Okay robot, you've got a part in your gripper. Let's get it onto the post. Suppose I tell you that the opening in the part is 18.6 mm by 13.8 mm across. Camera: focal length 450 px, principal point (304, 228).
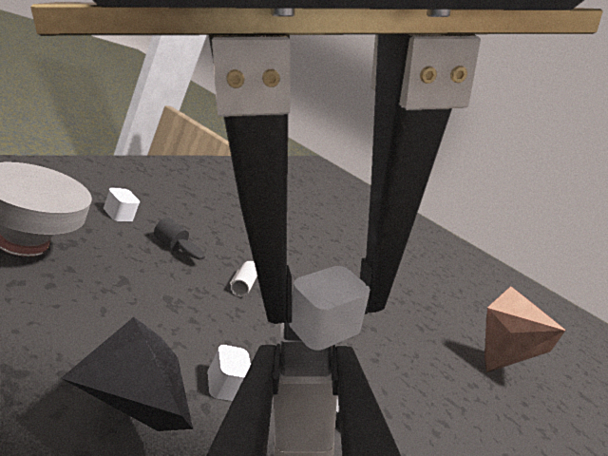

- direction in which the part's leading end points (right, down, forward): [-0.11, 0.86, 0.50]
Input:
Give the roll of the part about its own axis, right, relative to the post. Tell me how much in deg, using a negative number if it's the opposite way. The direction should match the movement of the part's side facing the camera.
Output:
34
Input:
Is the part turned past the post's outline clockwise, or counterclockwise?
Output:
counterclockwise
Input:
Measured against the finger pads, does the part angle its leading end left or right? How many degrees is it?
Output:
left, 5 degrees
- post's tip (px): (306, 329)
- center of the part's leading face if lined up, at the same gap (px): (306, 325)
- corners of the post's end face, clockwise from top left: (281, 317), (330, 317), (333, 342), (280, 342)
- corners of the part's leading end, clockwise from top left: (284, 320), (334, 301), (365, 331), (313, 354)
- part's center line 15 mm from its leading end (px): (331, 291)
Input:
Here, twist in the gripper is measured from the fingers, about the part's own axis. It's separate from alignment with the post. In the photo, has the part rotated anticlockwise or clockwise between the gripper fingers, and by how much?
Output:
It has rotated 23° anticlockwise between the fingers.
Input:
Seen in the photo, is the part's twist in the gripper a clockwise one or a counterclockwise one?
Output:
It's a counterclockwise twist.
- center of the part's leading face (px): (324, 326)
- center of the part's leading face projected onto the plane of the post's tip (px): (324, 329)
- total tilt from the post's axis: 6 degrees
